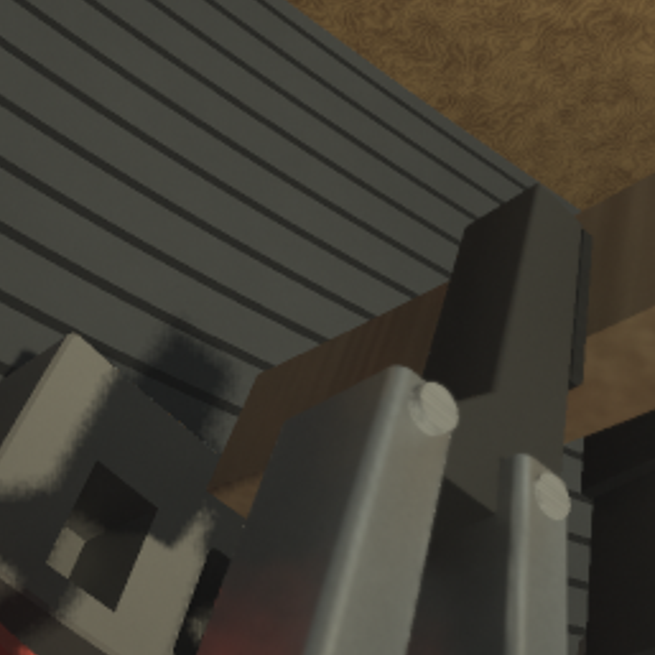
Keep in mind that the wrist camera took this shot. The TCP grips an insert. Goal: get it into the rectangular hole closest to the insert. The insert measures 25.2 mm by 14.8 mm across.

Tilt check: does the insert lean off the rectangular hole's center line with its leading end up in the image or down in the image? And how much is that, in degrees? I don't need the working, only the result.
3° up
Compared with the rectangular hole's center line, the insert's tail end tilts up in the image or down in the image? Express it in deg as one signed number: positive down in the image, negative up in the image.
3
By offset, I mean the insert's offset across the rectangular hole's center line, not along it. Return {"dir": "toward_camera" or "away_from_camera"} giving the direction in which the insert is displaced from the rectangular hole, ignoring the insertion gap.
{"dir": "away_from_camera"}
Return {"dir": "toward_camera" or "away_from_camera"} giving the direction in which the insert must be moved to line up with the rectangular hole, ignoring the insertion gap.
{"dir": "toward_camera"}
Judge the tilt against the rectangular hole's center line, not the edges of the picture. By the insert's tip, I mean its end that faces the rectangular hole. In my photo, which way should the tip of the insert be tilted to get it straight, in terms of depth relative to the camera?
Toward the camera
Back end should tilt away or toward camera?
away
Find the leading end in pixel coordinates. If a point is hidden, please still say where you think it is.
(265, 455)
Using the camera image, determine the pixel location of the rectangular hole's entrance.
(104, 534)
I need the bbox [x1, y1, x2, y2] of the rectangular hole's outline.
[46, 459, 158, 612]
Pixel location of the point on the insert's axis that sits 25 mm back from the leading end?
(359, 418)
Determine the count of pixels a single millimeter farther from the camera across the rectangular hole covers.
4.1
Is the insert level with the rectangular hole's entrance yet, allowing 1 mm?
no
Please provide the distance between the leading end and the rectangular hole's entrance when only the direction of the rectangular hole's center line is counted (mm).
45
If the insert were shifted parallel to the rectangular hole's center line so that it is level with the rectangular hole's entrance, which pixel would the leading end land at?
(122, 522)
